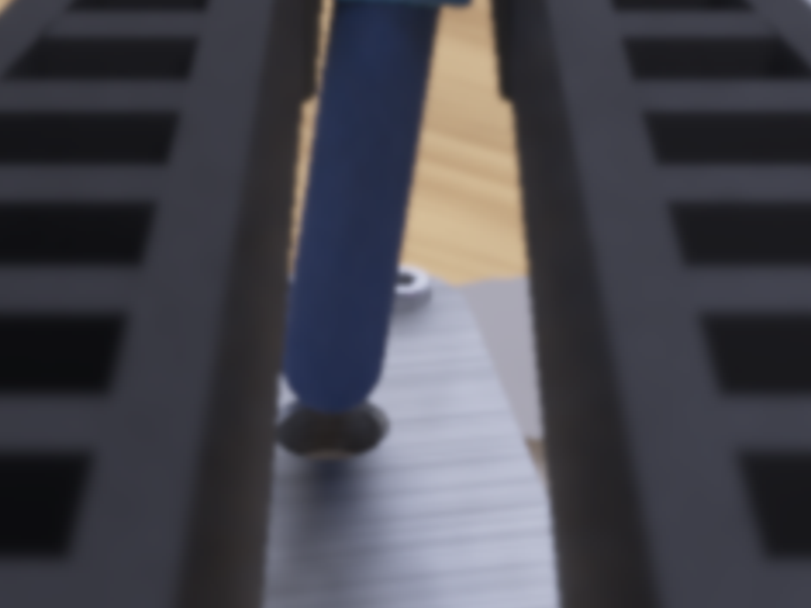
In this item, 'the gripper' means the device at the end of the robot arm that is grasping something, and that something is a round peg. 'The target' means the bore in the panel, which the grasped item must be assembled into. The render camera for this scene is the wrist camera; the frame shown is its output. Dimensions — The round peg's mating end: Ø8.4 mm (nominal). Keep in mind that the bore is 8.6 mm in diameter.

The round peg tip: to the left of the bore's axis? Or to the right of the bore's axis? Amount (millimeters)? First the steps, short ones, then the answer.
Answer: Leading end at (325, 404), bore at (329, 426)
Gap along the axis ≈ 1.3 mm
Pushed straight in, it lands at (325, 418)
Its miss has a component of 3.7 px left
Scale that way ≈ 12.46 px/mm
Offset = 3.7 / 12.46 = 0.3 mm
Answer: left, 0.3 mm

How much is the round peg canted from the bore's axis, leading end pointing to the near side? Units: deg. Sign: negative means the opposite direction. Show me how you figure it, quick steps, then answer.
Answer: If it were straight, the round peg would be seen about 59° from end-on
It's seen about 59° from end-on
Its top leans 59 - 59 = 0°
Answer: 0

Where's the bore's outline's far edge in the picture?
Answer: (329, 397)

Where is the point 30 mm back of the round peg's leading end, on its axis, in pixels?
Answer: (377, 62)

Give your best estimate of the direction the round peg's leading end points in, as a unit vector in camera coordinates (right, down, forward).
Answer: [-0.14, 0.94, 0.30]

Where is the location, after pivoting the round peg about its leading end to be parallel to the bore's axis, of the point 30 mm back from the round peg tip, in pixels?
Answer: (321, 58)
